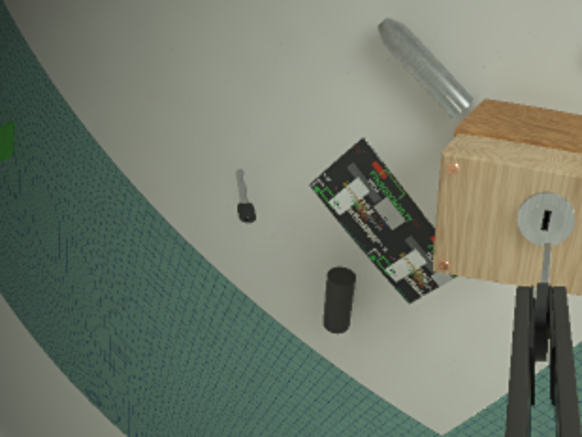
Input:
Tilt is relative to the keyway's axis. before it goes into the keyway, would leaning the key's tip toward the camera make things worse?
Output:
yes
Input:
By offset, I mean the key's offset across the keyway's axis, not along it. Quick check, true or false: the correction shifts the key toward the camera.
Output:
True
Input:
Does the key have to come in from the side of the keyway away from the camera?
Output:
Yes
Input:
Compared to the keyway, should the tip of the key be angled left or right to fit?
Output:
Left.
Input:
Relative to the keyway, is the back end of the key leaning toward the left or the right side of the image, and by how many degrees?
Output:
Toward the left side, 2 degrees
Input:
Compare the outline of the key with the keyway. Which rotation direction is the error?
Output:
Counterclockwise
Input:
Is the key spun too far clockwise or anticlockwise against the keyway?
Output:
anticlockwise
